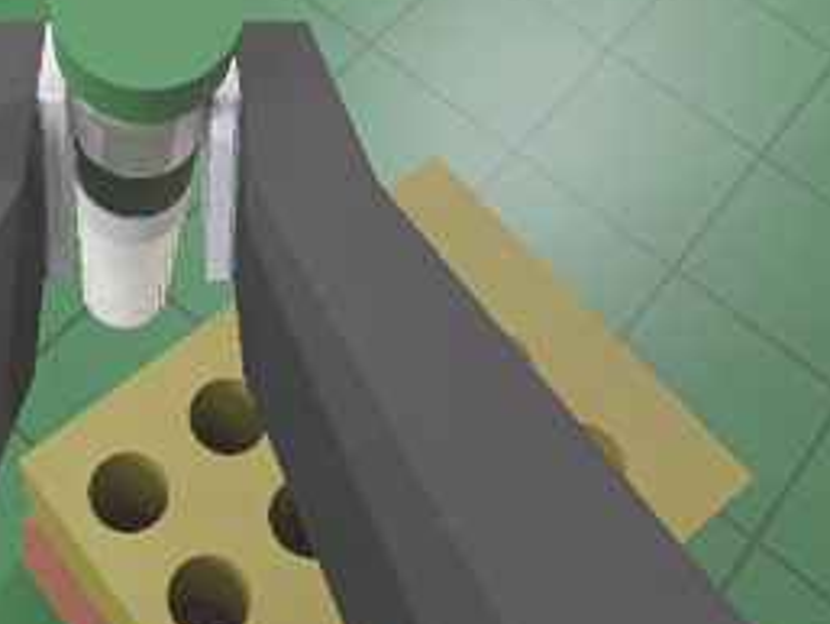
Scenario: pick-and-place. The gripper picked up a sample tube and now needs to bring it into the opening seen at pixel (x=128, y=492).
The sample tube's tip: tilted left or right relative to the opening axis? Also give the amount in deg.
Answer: Left, 1 deg

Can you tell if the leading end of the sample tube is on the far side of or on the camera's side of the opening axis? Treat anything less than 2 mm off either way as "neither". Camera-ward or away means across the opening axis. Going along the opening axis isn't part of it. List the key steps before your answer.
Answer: Tip at (124, 287), opening at (128, 492)
Gap along the axis ≈ 69.4 mm
Pushed straight in, it lands at (128, 435)
Its miss has a component of 57.1 px away from the camera
Scale that way ≈ 5.46 px/mm
Offset = 57.1 / 5.46 = 10.5 mm
=> Far side

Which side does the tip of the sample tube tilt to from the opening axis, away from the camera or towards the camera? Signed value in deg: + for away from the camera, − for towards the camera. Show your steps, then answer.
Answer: Tip at (124, 287)
50 mm back along its center line: (132, 186)
If it were straight, that would be at (120, 104)
The difference has a component of 78.0 px towards the camera
At about 8.36 px/mm, that's 78.0 / 8.36 = 9.3 mm
Its tail end leans asin(9.3 / 50) = 11° that way, so its tip points away from the camera
=> 11
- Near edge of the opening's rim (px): (129, 533)
